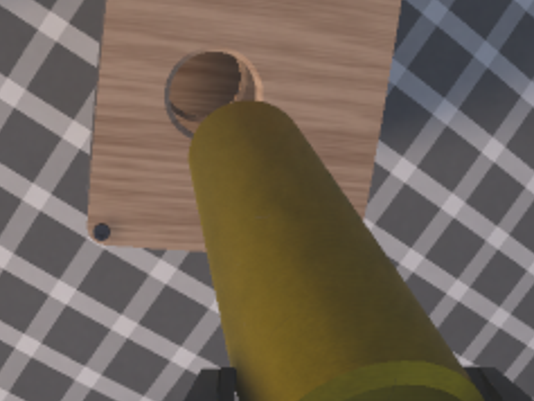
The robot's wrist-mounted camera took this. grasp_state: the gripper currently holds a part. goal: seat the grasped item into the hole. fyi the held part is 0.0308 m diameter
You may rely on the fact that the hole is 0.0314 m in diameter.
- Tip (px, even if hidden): (246, 154)
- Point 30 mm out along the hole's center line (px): (226, 114)
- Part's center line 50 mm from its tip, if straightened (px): (287, 221)

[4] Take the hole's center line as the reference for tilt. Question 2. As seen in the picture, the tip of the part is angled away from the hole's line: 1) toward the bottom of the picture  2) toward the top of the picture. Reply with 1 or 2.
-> 2

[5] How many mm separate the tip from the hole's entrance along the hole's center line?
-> Can't tell exactly from nearly end-on: roughly 54 to 83 mm. A side view would settle it.
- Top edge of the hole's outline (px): (213, 52)
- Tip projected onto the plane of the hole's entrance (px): (211, 98)
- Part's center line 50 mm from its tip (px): (279, 232)

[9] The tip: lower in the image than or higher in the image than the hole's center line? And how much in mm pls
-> Lower, 1 mm

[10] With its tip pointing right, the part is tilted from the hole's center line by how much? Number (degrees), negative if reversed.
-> 2

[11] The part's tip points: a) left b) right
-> b
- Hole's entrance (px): (213, 95)
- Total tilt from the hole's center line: 3°
